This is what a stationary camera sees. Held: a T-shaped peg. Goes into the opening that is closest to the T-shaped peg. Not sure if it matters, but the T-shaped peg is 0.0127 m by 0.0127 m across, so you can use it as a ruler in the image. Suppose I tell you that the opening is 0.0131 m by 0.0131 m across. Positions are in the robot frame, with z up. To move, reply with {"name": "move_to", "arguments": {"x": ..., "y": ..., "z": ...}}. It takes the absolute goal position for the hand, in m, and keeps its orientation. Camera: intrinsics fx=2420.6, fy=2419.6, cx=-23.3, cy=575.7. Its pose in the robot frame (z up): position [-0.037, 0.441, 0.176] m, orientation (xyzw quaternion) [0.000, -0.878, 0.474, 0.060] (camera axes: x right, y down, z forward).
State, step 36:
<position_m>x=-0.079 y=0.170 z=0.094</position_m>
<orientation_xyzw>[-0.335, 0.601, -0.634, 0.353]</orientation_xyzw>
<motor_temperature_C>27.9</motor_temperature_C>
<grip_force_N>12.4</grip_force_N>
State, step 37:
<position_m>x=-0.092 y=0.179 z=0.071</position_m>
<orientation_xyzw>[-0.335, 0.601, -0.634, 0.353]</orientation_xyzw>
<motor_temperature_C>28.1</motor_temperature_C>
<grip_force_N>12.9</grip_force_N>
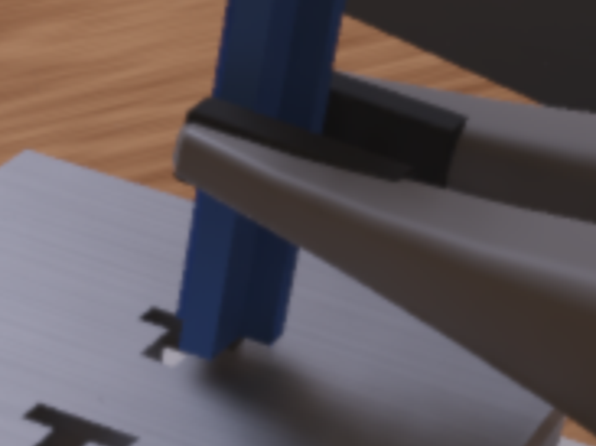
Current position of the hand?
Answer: x=-0.092 y=0.179 z=0.071
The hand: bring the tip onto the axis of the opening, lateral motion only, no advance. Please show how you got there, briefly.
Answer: Now at x=-0.092 y=0.179 z=0.071
Move by x=0.004 y=-0.003 z=0.000
x: -0.092 + 0.004 = -0.088
y: 0.179 - 0.003 = 0.176
z: 0.071 + 0.000 = 0.071
Answer: {"name": "move_to", "arguments": {"x": -0.088, "y": 0.176, "z": 0.071}}
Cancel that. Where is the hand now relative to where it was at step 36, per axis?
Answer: x=-0.013 y=0.009 z=-0.023
